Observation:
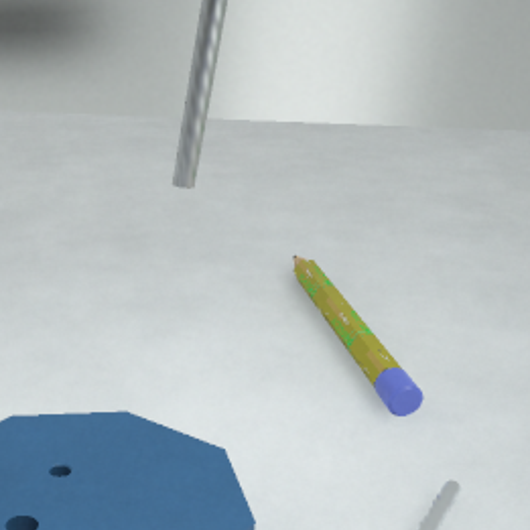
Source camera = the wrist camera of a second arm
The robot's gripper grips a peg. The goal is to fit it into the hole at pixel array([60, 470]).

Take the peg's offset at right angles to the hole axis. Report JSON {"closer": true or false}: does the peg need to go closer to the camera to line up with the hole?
{"closer": true}
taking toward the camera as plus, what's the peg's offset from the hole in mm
-7 mm
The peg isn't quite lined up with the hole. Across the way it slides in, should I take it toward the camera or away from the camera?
toward
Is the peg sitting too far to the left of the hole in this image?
No
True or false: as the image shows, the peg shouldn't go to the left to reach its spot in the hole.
False
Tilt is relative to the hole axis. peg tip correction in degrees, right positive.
6
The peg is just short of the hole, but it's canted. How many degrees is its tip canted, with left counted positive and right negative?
+6°
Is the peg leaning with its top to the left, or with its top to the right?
Top to the right
